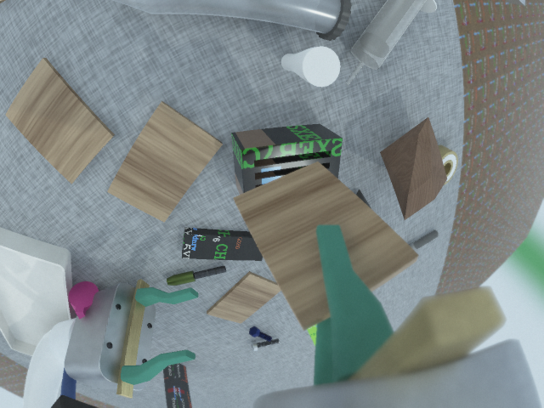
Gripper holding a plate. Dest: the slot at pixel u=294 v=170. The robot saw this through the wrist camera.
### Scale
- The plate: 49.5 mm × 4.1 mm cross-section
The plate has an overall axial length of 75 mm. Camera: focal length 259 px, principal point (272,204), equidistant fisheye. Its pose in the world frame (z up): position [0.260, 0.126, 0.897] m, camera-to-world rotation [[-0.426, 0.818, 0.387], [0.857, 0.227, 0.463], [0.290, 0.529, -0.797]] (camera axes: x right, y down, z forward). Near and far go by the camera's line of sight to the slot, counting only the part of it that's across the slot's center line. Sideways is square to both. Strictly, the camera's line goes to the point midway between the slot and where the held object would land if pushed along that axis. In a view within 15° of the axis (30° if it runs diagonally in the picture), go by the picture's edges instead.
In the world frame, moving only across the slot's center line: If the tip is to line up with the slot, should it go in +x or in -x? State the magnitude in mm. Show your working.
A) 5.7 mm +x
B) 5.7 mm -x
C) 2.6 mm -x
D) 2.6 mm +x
Move right ≈ 11.2 mm, along [-0.87, 0.49, 0.00]
Move away from the camera ≈ 14.6 mm, along [0.49, 0.87, 0.00]
x: 11.2 × -0.87 + 14.6 × 0.49 = -2.6 mm
Final answer: C

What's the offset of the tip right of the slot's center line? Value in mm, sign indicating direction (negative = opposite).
-11.2

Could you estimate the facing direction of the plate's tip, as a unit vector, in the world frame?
[-0.01, -0.13, -0.99]

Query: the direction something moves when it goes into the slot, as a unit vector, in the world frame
[0.00, 0.00, -1.00]

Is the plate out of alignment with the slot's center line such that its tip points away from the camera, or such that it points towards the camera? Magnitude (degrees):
7° towards

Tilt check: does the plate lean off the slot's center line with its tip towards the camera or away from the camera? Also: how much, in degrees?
7° towards

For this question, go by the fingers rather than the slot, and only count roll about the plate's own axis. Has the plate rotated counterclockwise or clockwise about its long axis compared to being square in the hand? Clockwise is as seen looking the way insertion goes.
Counterclockwise

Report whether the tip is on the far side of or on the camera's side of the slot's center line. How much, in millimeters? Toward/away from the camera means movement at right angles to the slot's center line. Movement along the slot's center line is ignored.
14.6 mm to the camera's side

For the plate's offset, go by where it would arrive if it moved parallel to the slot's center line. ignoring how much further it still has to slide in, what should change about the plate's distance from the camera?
make it farther

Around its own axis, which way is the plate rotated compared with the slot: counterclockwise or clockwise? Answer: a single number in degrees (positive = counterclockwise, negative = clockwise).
13

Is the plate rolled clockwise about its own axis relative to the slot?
No

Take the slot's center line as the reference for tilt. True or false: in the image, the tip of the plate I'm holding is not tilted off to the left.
False

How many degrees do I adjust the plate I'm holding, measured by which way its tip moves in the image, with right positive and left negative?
3°
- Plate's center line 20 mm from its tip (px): (295,202)
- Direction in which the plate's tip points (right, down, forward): [-0.39, -0.56, 0.73]
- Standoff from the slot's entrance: 20.6 mm
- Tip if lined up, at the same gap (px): (307,186)
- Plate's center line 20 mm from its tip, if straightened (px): (291,201)
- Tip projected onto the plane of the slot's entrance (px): (266,165)
